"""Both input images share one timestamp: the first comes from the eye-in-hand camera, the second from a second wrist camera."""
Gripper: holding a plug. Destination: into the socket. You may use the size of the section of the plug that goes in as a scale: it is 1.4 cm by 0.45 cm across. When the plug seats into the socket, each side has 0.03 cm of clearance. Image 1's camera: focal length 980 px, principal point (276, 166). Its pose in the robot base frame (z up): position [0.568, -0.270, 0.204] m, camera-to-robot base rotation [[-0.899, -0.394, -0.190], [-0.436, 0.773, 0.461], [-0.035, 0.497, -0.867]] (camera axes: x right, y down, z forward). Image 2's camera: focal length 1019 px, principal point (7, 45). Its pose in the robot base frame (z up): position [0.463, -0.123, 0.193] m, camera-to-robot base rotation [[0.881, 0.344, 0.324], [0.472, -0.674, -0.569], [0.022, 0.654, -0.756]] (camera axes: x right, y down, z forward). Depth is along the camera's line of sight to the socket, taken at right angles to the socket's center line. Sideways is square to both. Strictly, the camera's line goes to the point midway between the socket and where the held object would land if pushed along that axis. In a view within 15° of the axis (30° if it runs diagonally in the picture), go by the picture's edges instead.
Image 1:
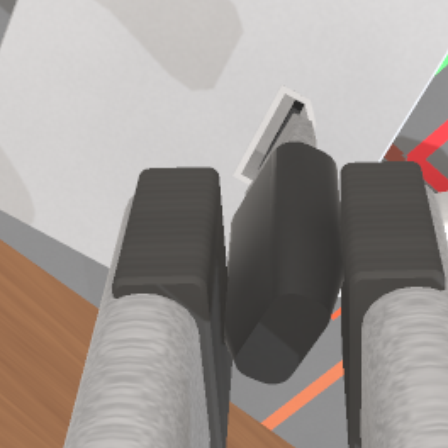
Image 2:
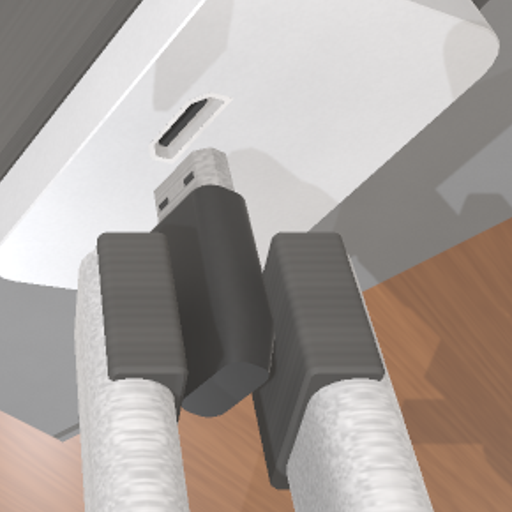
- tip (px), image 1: (283, 159)
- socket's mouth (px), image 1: (278, 143)
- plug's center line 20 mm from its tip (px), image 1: (282, 247)
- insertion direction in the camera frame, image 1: [0.19, -0.42, 0.89]
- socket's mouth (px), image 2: (185, 127)
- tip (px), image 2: (184, 175)
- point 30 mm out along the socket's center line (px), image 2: (251, 297)
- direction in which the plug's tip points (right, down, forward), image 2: [0.00, -0.63, 0.77]
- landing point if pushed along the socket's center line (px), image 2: (169, 134)
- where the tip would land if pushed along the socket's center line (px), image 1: (294, 136)
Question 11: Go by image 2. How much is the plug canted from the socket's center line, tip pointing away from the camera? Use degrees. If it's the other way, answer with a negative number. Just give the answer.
10
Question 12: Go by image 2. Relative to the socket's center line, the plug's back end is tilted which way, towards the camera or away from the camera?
towards
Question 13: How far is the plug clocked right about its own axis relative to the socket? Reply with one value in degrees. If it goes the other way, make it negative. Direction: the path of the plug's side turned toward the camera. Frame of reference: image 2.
2
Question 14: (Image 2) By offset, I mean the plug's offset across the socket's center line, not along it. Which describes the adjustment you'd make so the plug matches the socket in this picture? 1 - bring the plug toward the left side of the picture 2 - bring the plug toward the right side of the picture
2
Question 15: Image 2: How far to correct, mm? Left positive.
-2.6 mm
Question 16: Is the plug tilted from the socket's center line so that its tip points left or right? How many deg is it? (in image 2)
7° right
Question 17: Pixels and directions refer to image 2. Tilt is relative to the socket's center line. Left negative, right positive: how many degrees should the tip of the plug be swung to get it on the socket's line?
-7°
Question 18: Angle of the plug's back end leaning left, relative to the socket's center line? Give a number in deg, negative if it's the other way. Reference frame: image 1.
-12
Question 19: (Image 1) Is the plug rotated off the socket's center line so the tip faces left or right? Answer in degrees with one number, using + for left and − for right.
12
